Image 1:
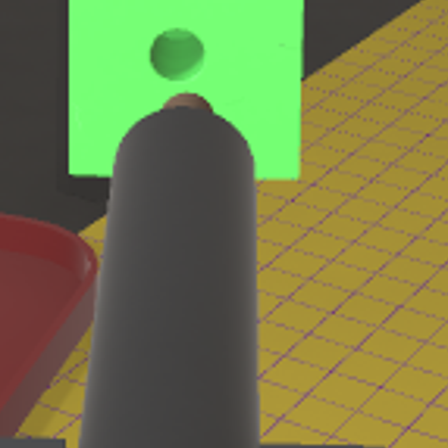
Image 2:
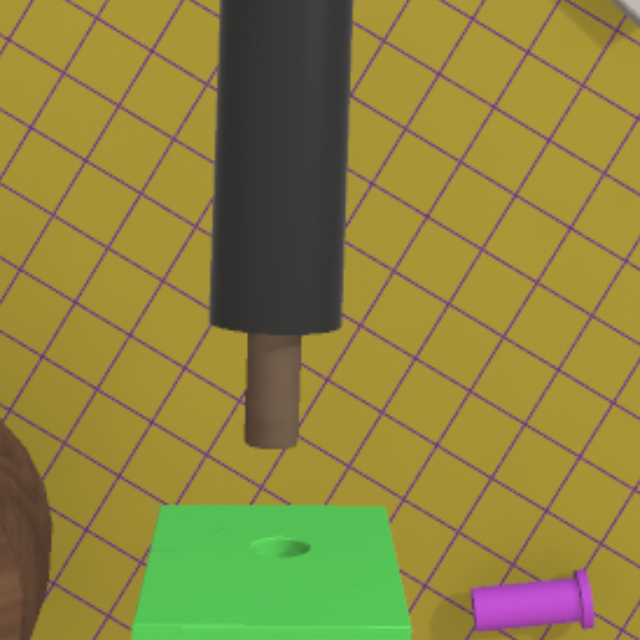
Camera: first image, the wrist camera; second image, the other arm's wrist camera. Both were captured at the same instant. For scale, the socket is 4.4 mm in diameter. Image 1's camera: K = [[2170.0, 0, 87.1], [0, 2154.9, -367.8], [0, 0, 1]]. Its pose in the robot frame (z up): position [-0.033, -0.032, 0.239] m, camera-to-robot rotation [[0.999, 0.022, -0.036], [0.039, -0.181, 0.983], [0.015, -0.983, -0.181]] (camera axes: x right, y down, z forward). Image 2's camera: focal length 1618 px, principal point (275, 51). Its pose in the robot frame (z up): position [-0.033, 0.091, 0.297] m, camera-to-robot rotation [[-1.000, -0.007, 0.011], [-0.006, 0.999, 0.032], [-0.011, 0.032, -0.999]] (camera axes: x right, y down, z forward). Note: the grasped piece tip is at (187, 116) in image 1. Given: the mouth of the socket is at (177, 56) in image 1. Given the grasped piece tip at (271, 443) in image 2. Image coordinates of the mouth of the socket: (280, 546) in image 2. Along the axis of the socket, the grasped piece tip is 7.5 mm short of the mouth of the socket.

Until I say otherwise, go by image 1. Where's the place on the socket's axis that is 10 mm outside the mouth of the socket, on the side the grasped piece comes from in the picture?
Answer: (177, 106)

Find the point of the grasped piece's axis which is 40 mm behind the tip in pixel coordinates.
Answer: (171, 410)

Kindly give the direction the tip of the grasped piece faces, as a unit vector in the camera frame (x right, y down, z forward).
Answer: [0.07, -0.22, 0.97]

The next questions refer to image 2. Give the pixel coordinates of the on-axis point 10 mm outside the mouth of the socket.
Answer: (281, 417)

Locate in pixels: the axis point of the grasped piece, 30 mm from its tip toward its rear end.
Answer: (284, 57)

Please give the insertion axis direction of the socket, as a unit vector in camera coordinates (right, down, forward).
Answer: [-0.01, 1.00, 0.03]

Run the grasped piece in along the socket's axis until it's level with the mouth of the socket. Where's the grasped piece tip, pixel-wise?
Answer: (270, 538)

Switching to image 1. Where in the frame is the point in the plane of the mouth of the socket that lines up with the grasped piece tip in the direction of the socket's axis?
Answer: (186, 78)

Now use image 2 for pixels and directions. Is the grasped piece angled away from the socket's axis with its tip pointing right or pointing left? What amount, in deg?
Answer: Left, 2°

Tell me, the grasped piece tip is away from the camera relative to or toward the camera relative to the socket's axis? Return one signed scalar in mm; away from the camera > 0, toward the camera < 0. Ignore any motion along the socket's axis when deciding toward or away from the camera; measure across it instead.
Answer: 1.9

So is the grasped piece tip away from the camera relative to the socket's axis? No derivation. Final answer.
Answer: Yes

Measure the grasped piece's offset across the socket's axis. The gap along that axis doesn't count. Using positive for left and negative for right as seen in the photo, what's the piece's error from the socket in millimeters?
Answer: +0.8 mm

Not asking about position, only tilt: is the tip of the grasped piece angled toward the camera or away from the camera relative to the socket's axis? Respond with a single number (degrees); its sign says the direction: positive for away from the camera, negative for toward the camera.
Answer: -2

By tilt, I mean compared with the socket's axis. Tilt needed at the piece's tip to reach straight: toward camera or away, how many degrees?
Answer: Away, 2°

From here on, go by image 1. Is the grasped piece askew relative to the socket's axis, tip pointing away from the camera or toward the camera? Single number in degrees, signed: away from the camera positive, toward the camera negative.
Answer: -2
